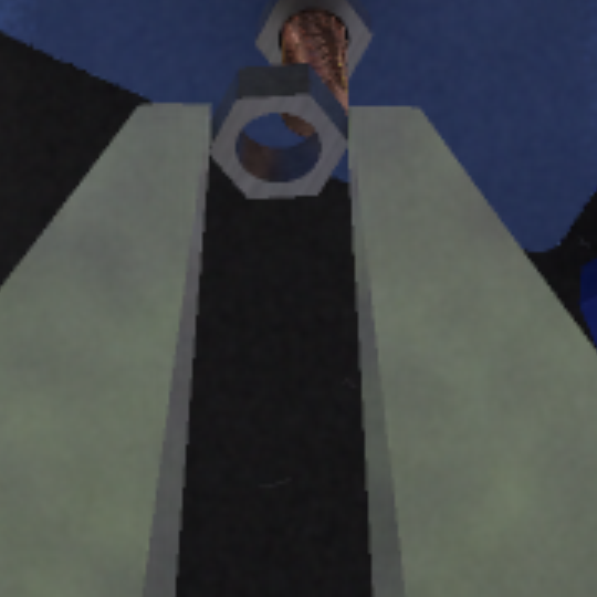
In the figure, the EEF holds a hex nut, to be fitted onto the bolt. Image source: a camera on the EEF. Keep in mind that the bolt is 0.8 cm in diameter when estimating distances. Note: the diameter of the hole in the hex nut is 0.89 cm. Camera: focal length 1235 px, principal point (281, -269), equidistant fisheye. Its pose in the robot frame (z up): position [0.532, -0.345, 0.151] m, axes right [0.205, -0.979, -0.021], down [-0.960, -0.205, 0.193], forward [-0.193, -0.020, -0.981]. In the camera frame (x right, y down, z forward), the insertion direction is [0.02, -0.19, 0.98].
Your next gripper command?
Tilt the hex nut's back end 3° toward the camera, pivoting on its leading end. Move the hex nut 3.9 mm right and 1.2 mm away from the camera. Then guide it straight on.
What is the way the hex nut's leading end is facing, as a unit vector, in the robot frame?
[0.05, 0.03, -1.00]
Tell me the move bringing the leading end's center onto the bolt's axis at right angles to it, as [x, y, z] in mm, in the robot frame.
[-0.4, -4.1, 0.0]
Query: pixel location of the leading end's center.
(278, 114)
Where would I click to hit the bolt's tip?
(314, 109)
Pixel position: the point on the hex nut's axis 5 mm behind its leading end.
(278, 139)
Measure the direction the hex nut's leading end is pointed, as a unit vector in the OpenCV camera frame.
[0.00, -0.25, 0.97]
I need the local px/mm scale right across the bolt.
9.0
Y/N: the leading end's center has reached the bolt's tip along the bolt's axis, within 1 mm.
No
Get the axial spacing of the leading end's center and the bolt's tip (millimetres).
3.4 mm
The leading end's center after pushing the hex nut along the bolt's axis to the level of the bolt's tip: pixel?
(279, 99)
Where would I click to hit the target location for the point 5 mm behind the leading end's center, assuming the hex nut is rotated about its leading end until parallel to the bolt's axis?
(277, 136)
